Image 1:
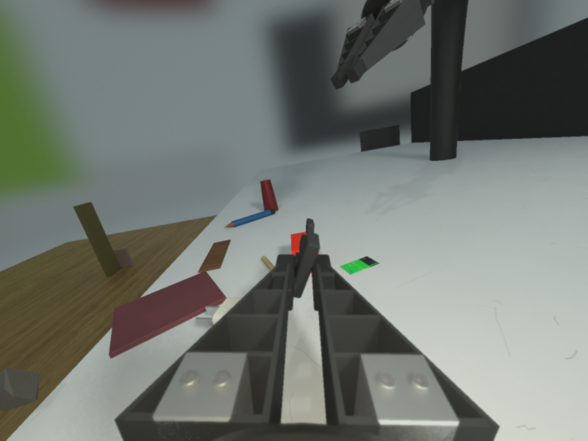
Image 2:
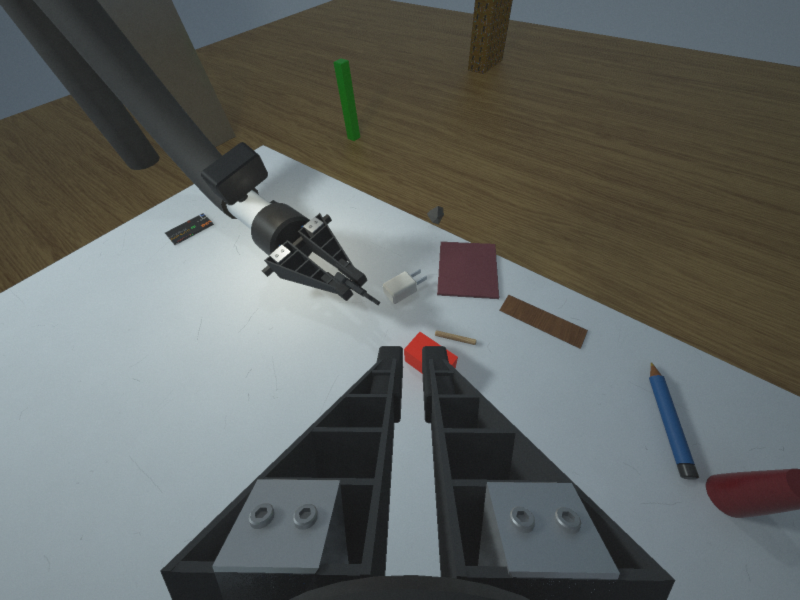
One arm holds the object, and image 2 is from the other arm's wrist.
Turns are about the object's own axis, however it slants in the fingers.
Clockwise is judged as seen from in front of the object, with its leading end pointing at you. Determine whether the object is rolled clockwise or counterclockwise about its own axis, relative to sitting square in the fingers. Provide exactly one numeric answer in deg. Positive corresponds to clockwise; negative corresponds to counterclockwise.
-16

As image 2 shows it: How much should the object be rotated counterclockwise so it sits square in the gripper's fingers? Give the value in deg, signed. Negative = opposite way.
-16
